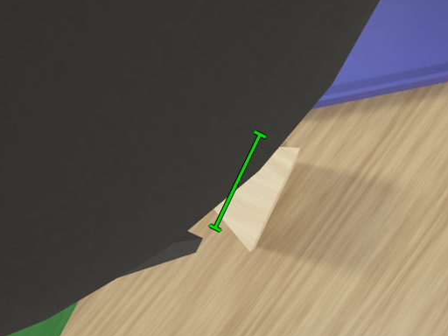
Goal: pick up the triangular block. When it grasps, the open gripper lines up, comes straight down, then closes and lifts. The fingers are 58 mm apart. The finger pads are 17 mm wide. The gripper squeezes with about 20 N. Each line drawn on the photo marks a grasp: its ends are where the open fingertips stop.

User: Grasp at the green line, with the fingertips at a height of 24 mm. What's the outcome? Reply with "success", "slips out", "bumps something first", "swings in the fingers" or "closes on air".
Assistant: success
